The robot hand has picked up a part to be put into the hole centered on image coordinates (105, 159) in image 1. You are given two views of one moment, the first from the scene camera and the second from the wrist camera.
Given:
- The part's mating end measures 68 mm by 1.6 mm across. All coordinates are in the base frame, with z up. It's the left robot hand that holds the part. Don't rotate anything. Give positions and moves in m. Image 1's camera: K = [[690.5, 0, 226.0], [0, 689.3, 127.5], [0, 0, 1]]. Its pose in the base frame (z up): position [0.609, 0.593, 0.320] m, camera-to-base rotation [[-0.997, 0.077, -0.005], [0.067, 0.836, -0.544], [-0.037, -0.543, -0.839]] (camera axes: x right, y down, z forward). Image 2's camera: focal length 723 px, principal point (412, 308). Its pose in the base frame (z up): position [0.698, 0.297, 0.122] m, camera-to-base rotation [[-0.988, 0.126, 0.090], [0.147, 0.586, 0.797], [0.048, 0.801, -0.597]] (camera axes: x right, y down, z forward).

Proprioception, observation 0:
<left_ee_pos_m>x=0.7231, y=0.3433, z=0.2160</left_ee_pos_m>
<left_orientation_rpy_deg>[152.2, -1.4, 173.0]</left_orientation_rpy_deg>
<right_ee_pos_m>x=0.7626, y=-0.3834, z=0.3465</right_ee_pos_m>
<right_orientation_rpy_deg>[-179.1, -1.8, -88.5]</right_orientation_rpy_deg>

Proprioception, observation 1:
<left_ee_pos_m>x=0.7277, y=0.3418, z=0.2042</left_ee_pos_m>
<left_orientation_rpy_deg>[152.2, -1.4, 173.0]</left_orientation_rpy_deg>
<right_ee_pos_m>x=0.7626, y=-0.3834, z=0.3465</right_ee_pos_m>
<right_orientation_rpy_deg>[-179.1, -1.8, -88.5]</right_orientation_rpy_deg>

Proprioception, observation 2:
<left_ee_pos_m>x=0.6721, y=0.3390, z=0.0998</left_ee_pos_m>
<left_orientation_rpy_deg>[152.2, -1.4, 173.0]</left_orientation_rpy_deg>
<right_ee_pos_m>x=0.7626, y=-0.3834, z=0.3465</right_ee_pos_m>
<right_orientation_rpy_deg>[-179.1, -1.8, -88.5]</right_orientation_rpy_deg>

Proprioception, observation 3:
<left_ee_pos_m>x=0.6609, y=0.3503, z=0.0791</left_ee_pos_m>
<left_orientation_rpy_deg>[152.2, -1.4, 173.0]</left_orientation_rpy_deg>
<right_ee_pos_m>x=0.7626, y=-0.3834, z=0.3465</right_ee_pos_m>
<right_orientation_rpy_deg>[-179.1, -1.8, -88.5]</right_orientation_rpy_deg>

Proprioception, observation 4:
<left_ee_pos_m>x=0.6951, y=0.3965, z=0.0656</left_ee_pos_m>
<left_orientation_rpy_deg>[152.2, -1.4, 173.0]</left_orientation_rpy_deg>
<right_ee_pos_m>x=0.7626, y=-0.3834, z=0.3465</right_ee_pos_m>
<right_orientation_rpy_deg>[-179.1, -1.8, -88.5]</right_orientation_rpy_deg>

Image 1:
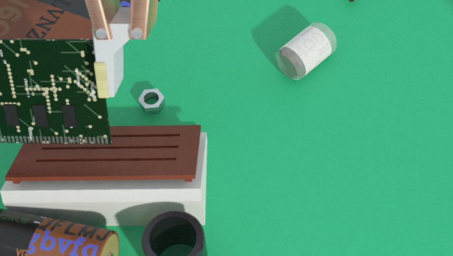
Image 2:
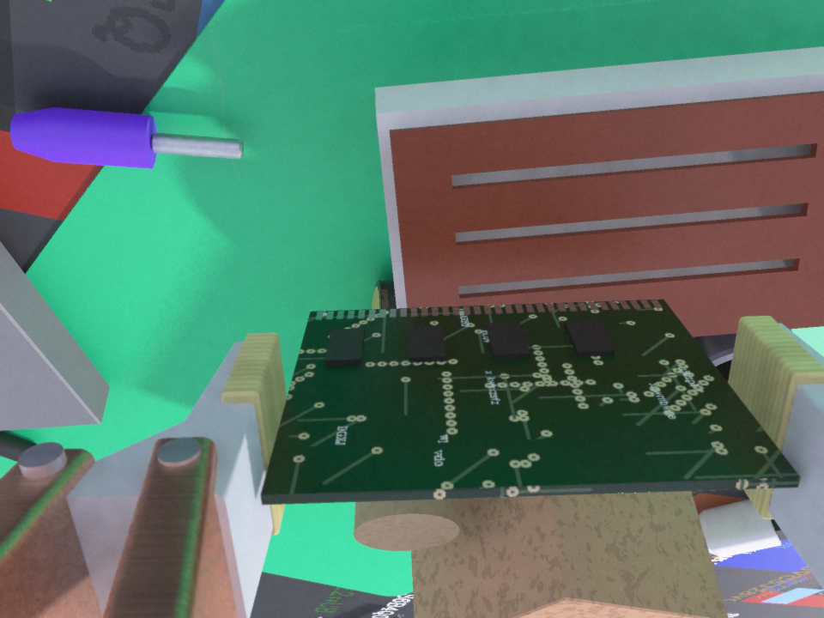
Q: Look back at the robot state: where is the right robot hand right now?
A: x=0.7626, y=-0.3834, z=0.3465
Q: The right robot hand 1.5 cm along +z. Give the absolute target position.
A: x=0.7626, y=-0.3834, z=0.3615
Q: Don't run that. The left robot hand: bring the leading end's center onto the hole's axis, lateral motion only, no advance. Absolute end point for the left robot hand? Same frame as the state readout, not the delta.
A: x=0.6653, y=0.3992, z=0.0659
